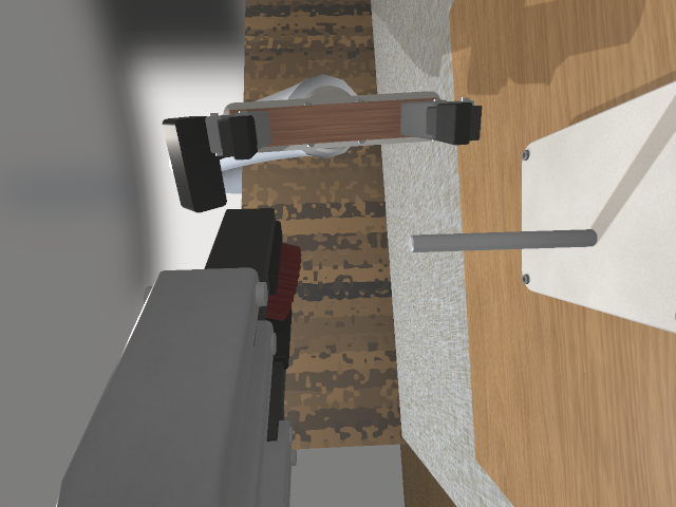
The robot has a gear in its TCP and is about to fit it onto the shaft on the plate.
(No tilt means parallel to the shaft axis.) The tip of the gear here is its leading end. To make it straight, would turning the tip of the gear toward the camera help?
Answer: Yes
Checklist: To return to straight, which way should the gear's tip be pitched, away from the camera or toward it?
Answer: The tip should be pitched 15.8° toward the camera.
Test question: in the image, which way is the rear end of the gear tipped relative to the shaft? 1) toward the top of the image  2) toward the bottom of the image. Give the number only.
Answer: 1
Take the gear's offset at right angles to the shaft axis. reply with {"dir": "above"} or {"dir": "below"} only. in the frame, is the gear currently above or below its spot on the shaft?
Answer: {"dir": "below"}
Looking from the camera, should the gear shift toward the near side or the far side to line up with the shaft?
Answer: Far side
